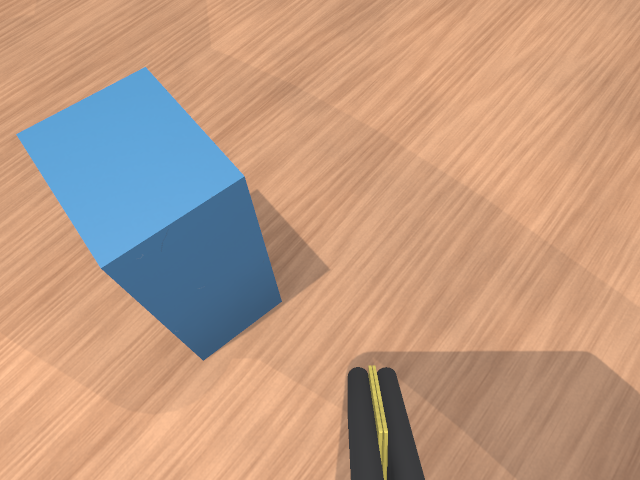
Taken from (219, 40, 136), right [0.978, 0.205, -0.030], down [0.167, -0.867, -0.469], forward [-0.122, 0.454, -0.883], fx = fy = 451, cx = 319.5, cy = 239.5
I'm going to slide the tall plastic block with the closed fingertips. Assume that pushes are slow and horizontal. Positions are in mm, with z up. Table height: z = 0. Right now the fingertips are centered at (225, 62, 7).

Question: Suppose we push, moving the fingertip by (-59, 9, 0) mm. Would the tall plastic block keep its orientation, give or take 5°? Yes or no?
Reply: No

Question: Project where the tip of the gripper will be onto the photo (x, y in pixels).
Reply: (179, 320)

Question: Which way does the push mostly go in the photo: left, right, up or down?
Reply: left

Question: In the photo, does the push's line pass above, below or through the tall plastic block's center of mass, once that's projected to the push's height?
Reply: Below it
